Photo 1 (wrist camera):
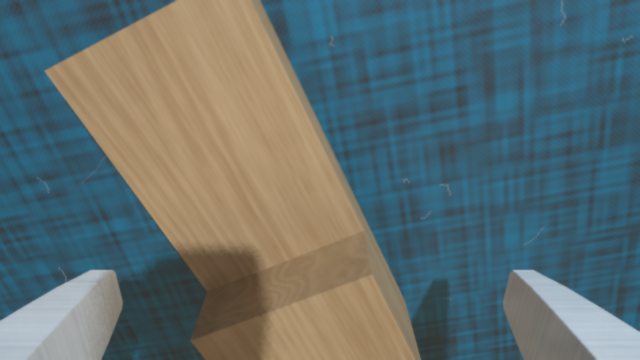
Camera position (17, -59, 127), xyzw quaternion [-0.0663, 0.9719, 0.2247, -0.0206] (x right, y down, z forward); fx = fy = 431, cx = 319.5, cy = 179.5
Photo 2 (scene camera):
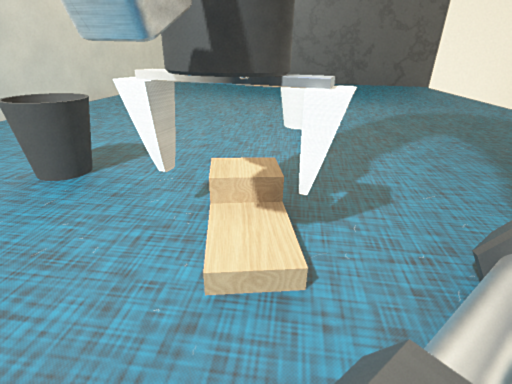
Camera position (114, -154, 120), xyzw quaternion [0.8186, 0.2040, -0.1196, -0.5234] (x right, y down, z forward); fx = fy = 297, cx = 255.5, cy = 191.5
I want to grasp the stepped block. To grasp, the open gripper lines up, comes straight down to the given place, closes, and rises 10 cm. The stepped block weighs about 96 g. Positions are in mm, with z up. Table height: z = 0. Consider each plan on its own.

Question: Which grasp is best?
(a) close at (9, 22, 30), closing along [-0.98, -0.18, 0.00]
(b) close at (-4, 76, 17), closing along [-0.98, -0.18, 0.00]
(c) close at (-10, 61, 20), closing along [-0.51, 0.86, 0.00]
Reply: (c)

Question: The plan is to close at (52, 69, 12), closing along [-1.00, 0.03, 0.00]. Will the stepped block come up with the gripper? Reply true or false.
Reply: false

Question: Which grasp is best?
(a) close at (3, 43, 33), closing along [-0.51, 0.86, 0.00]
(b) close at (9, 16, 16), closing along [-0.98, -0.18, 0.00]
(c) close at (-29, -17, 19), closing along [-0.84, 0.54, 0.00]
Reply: (a)

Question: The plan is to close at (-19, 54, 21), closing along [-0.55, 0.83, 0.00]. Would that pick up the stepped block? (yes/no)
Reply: yes

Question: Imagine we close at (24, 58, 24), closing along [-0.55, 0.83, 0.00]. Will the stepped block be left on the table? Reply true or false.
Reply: false

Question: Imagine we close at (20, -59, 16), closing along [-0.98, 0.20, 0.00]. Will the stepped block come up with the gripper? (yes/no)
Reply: no

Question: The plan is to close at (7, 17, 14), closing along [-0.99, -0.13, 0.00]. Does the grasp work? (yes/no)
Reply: no
